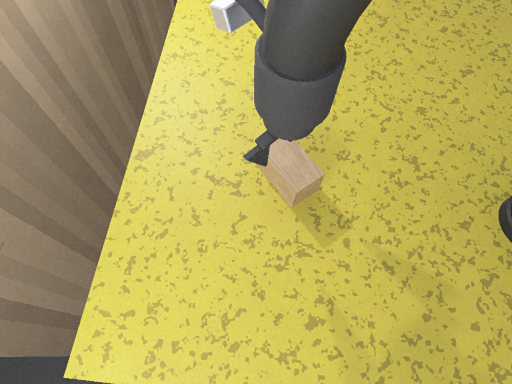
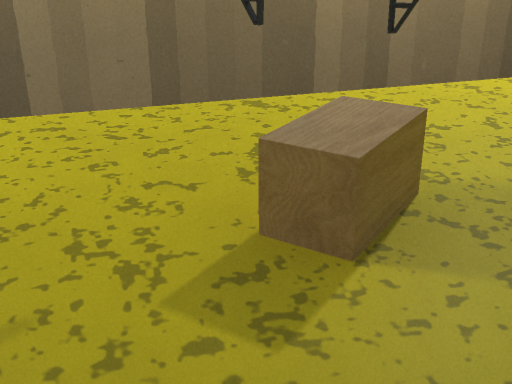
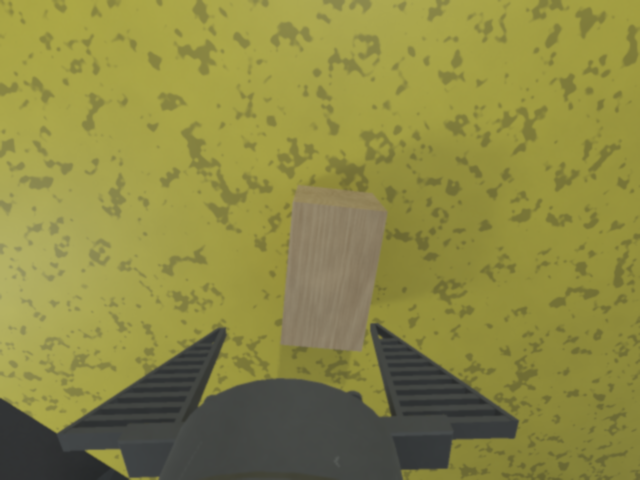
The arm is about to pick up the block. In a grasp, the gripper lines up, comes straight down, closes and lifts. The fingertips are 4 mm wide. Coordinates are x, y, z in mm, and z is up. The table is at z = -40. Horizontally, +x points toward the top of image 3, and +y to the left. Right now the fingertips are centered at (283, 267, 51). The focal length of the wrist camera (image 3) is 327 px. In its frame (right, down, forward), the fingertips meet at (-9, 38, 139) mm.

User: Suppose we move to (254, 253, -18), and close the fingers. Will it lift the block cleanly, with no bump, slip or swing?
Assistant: Yes.

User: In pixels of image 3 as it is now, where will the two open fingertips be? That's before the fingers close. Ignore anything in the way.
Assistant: (279, 306) and (372, 303)

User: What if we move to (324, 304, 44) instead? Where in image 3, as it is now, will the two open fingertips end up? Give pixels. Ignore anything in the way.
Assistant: (129, 235) and (281, 231)

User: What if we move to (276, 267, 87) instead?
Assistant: (199, 414) and (386, 409)

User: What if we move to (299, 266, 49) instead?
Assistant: (225, 296) and (372, 292)

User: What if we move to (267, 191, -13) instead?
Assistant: (377, 291) and (474, 289)

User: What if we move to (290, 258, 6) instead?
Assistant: (263, 271) and (374, 268)

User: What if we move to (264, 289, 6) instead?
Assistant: (211, 313) and (317, 310)

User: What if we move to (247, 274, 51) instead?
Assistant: (218, 397) and (351, 394)

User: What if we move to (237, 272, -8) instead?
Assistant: (249, 337) and (344, 335)
